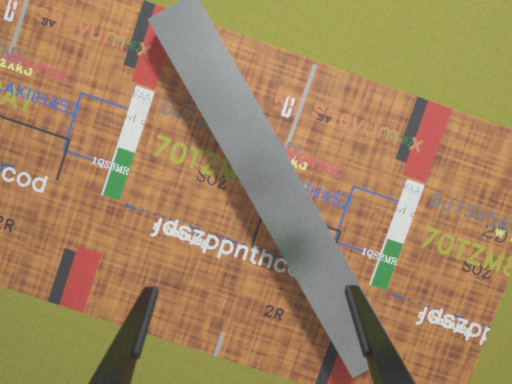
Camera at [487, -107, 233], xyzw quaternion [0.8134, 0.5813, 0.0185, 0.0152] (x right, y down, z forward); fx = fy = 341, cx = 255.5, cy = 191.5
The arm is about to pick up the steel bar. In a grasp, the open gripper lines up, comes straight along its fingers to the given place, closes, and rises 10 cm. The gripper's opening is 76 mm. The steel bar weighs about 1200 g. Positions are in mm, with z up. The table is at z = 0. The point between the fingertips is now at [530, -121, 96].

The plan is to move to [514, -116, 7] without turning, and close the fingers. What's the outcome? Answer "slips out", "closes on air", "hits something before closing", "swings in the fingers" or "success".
hits something before closing

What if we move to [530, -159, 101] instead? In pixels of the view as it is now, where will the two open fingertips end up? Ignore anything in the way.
[64, 324] and [259, 323]

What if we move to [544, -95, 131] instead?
[223, 342] and [472, 340]
